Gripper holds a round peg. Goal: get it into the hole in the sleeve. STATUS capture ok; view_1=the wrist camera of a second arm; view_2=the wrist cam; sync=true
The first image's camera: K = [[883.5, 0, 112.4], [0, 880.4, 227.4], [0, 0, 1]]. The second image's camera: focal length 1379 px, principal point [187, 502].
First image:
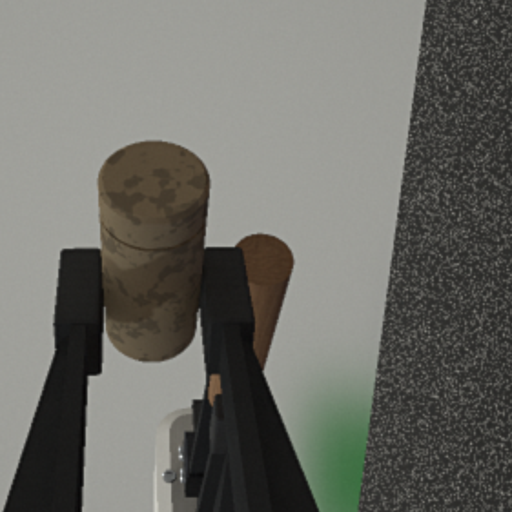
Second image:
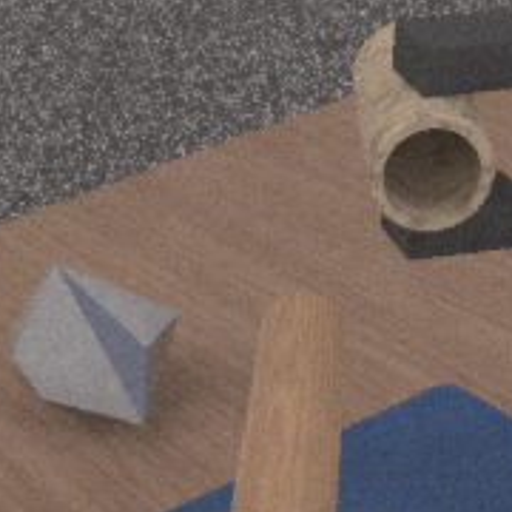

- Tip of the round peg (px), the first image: [262, 259]
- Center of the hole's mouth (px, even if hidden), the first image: [150, 323]
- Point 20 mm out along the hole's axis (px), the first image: [149, 376]
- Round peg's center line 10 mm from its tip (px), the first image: [256, 284]
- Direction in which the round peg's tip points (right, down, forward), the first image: [-0.02, -0.56, -0.83]
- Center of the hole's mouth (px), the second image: [431, 175]
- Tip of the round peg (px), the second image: [303, 330]
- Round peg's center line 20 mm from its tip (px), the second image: [295, 404]
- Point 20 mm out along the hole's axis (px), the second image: [448, 240]
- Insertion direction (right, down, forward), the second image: [0.04, -0.59, 0.80]
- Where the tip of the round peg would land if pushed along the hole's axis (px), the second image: [303, 322]
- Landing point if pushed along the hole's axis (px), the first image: [264, 251]

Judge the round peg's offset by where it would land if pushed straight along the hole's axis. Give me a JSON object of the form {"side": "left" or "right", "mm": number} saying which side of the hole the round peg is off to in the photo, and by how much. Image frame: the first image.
{"side": "right", "mm": 20.0}

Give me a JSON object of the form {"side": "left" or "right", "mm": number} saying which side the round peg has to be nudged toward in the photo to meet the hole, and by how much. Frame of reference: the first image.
{"side": "left", "mm": 20.0}

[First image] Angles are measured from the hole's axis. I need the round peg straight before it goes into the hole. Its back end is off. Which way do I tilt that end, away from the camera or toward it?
Toward the camera.

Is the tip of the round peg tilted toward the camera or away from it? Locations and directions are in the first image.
toward

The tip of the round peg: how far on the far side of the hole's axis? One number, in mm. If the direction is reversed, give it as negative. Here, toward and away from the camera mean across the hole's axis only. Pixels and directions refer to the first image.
19.9

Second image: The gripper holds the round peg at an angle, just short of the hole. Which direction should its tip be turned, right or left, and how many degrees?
Left, 5 degrees
